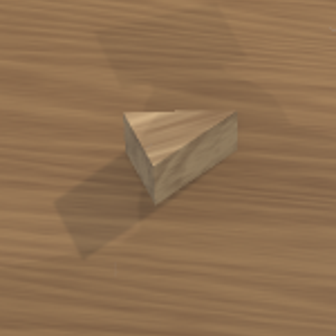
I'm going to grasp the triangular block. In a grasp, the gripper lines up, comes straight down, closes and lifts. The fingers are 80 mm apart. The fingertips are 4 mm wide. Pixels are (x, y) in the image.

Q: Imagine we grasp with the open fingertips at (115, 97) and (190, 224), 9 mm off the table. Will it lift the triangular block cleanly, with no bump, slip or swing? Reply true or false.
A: true
